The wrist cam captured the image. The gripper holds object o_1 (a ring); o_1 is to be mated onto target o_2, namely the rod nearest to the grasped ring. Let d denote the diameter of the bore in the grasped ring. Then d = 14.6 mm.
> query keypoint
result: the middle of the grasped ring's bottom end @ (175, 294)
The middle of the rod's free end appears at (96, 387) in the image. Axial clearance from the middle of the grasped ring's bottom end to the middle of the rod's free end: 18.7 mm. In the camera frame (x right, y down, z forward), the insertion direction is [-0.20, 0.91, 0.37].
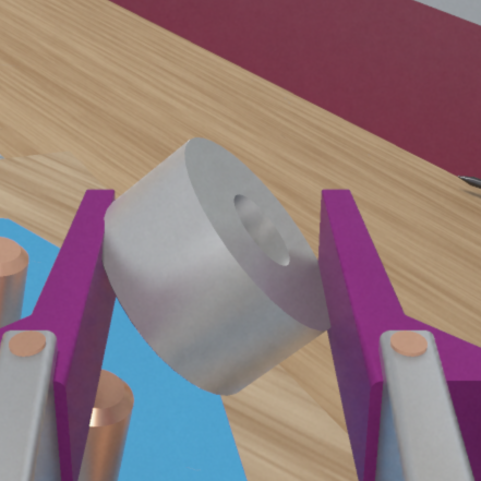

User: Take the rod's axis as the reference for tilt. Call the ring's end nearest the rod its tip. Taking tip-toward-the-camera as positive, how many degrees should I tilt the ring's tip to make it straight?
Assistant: -2 degrees
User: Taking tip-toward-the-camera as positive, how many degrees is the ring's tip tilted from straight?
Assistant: 2 degrees
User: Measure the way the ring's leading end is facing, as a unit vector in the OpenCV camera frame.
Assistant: [-0.75, 0.61, 0.25]
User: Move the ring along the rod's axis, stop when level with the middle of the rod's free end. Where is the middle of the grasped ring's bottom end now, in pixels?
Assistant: (157, 378)
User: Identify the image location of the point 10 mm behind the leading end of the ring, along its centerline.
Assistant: (218, 262)
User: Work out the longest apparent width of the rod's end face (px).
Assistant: 57
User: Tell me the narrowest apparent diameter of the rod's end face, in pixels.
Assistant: 40
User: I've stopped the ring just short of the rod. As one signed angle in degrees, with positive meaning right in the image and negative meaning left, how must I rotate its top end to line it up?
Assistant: -37°
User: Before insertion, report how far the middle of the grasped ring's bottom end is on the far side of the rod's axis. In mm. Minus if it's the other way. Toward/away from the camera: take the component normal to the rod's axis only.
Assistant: +5.5
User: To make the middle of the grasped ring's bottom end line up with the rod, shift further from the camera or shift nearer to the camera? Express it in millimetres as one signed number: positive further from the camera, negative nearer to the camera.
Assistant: -5.5
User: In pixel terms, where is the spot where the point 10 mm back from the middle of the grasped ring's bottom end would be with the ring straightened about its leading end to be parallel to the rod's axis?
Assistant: (186, 246)
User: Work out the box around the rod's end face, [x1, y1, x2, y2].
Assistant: [67, 368, 124, 408]
